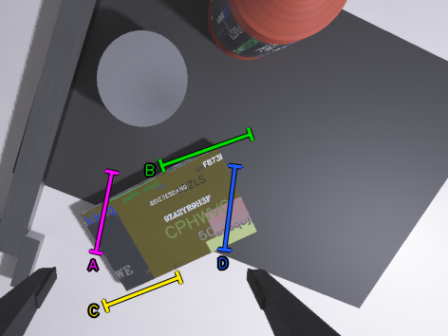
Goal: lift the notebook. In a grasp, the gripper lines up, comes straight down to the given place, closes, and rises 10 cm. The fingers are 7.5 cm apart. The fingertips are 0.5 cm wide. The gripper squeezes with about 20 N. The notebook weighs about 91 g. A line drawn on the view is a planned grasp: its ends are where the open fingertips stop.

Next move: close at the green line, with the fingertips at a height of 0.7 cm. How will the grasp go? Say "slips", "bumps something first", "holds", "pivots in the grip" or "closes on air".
slips
